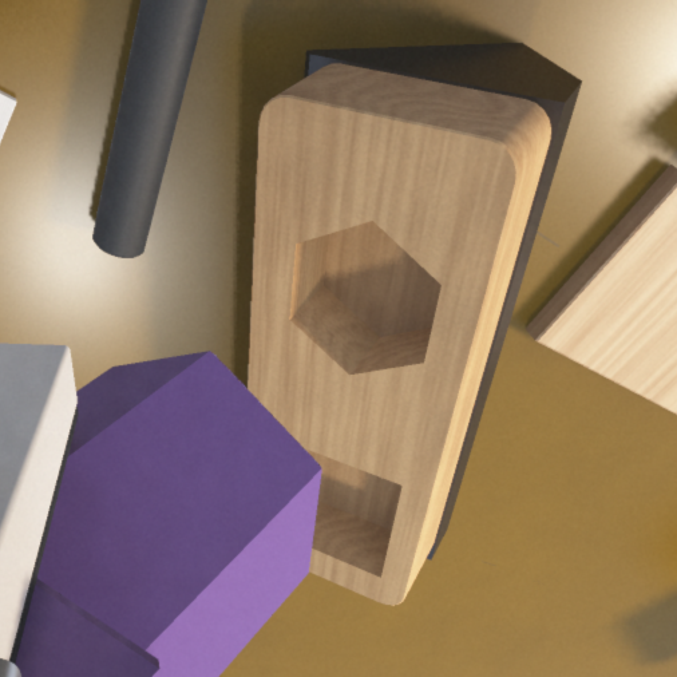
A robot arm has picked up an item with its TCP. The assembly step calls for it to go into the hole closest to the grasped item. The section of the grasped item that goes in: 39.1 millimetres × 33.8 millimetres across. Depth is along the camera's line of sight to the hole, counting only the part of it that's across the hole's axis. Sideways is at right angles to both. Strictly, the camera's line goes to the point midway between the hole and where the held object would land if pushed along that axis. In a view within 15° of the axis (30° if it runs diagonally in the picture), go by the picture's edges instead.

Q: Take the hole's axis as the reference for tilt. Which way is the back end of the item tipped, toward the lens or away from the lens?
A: Away from the lens
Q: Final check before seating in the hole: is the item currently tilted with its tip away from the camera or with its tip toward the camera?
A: It is tilted with its tip 4° toward the camera.
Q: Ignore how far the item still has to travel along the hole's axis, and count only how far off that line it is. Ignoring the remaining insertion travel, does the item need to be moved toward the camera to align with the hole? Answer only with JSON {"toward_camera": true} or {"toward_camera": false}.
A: {"toward_camera": false}
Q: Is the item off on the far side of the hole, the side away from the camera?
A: No
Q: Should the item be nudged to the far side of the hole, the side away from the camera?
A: Yes
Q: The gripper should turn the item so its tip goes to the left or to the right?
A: So the tip goes to the left.
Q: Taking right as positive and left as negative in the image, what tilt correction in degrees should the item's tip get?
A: -5°
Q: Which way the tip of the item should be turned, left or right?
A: It should be turned to the left.
